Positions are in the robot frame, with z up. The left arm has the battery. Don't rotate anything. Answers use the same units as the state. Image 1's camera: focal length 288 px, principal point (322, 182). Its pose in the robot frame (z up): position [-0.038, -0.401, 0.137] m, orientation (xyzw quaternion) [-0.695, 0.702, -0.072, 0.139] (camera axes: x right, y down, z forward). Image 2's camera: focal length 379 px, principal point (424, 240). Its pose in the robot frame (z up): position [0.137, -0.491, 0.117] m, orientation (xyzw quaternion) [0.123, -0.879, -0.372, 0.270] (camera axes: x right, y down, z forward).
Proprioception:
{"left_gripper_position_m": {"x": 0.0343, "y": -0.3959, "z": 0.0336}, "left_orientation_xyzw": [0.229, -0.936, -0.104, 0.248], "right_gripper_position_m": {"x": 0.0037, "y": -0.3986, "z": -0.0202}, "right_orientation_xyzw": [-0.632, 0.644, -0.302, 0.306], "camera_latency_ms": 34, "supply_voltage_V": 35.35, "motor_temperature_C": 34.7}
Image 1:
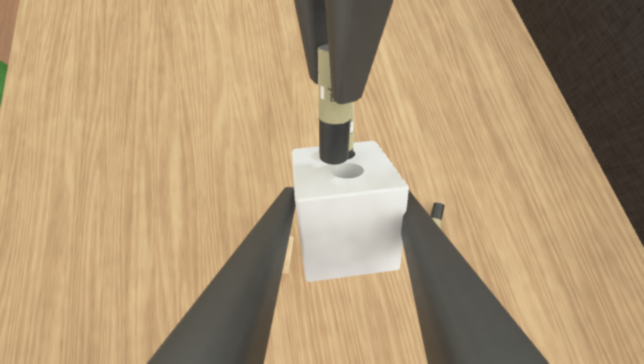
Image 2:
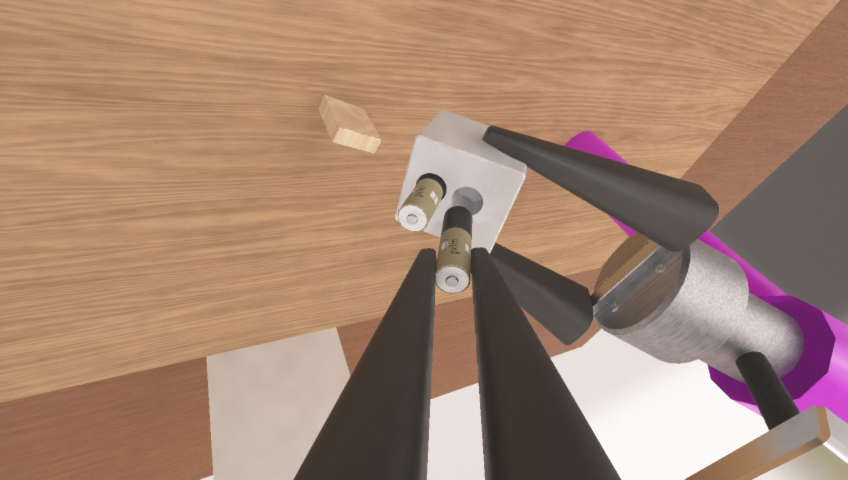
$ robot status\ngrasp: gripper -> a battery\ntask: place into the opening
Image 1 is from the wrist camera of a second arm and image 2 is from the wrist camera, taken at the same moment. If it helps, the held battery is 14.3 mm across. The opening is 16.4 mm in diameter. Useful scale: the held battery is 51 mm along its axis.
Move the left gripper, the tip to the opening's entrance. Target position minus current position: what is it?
{"x": -0.0052, "y": -0.0066, "z": -0.0057}

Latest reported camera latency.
34 ms
